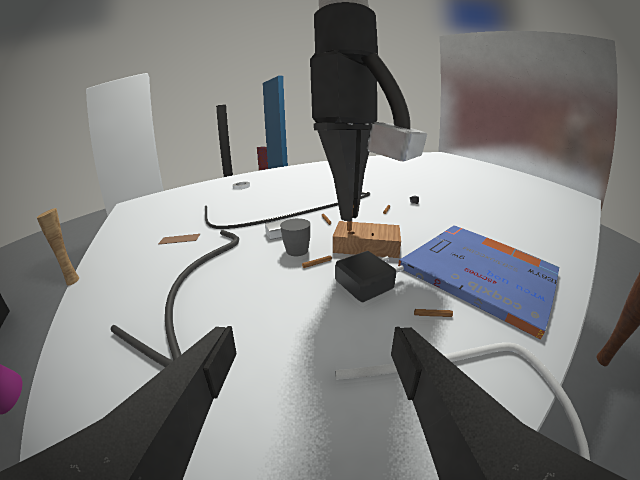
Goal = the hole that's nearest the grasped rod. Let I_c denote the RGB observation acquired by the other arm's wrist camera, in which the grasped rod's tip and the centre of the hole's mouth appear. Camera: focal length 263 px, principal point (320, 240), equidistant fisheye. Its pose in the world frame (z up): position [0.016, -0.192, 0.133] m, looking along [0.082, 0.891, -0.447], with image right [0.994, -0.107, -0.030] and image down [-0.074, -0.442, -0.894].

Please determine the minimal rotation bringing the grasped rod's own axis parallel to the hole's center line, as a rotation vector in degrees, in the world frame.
[-10, 0, 0]

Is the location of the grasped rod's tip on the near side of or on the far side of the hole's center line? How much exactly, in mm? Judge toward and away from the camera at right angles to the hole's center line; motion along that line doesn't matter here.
Unclear from this view: probably between 5.0 mm to the near side and 6.0 mm to the far side. A closer look or another angle would help.

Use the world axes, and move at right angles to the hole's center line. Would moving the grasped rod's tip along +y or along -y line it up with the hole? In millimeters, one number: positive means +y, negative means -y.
-2.1

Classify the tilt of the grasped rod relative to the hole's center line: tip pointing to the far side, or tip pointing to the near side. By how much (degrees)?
Can't tell exactly from this view: somewhere between 2° to the far side and 53° to the far side. I'd look again from closer, or from another side.

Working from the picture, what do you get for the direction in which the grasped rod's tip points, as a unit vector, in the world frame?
[0.00, 0.17, -0.99]

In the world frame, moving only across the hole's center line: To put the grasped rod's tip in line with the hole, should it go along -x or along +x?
+x

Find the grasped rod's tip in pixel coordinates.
(349, 230)

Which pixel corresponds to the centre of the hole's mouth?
(351, 232)

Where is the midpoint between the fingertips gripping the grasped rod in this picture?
(349, 218)

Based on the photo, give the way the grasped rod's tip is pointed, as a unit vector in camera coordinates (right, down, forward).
[0.01, 0.81, 0.59]

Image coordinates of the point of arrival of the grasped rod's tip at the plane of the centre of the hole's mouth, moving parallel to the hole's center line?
(349, 232)

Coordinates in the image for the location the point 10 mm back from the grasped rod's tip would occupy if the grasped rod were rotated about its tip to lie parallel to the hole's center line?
(349, 221)
